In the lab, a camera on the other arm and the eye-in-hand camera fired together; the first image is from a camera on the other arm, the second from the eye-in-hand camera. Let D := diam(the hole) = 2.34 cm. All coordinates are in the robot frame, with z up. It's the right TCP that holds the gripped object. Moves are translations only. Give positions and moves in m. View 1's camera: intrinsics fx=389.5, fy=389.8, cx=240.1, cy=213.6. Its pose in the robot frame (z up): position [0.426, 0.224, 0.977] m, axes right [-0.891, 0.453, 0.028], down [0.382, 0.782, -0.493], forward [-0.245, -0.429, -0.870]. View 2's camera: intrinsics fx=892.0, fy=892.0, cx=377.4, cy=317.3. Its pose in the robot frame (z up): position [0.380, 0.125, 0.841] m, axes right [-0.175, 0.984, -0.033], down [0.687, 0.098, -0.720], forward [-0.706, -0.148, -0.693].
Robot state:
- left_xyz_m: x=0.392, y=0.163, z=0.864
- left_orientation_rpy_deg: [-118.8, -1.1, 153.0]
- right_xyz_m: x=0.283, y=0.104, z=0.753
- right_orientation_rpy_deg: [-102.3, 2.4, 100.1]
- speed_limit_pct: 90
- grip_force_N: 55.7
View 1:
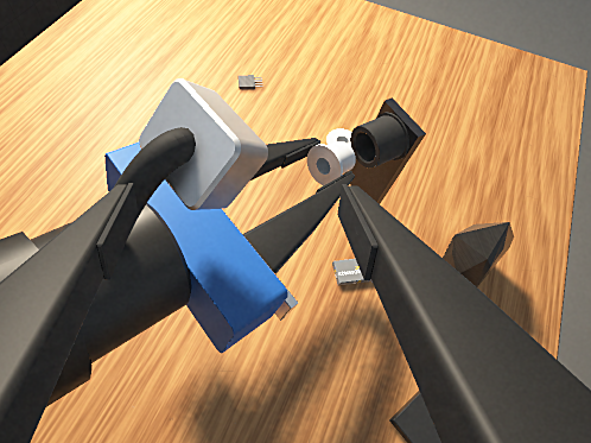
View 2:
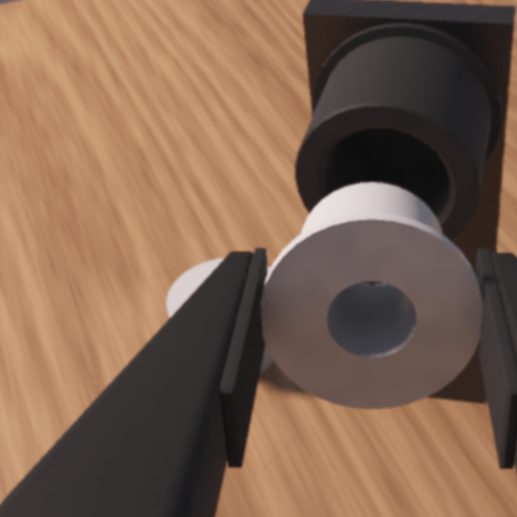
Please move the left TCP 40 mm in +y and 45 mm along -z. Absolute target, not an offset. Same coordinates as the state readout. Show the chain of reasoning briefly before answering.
Now at x=0.392, y=0.163, z=0.864
Move by x=0.000, y=0.040, z=-0.045
x: 0.392 + 0.000 = 0.392
y: 0.163 + 0.040 = 0.203
z: 0.864 - 0.045 = 0.819
Answer: x=0.392, y=0.203, z=0.819
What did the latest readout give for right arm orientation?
[-102.3, 2.4, 100.1]
